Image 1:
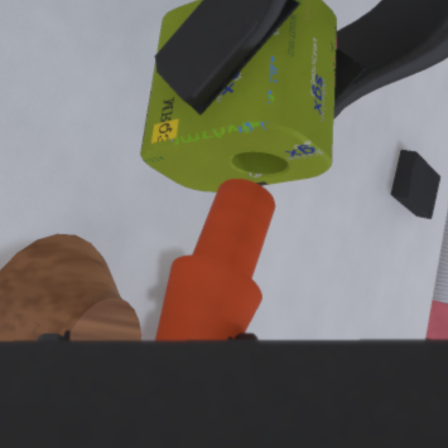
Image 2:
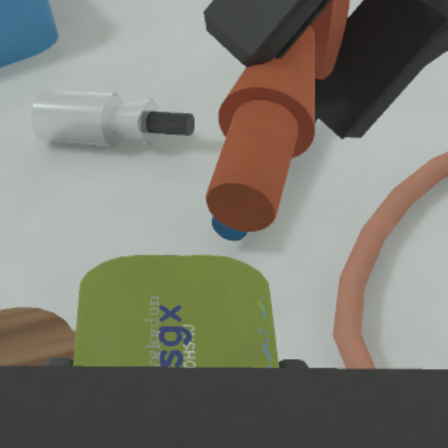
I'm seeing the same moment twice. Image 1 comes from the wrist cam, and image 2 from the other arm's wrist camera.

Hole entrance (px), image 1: (259, 164)
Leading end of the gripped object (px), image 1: (247, 196)
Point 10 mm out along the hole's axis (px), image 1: (254, 214)
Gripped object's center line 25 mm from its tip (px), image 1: (198, 330)
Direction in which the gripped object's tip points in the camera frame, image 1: [0.41, -0.71, 0.58]
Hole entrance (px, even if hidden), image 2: (154, 311)
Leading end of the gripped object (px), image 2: (240, 207)
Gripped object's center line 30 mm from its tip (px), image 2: (282, 71)
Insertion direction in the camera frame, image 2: [-0.05, 0.66, -0.75]
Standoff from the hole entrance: 11.8 mm
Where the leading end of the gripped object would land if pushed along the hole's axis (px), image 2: (247, 283)
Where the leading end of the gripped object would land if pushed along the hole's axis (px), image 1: (252, 133)
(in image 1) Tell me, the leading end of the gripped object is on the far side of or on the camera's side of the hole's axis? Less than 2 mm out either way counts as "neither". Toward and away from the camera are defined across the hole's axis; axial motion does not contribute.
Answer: Camera's side
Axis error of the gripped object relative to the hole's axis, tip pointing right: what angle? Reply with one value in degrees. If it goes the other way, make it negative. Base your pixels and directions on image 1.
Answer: 12
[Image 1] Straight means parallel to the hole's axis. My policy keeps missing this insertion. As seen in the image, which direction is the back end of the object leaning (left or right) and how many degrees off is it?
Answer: Left, 12 degrees
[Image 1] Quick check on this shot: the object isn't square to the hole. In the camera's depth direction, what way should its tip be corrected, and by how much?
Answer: Toward the camera, 13°
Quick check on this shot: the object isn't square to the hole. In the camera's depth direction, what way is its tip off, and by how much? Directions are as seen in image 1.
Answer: Away from the camera, 13°
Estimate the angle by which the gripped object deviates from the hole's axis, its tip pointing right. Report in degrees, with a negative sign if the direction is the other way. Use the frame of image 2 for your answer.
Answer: -17
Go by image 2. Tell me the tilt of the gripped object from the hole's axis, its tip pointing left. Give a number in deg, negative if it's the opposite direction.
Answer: 17
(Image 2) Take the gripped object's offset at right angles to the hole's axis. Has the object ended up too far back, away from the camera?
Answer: No
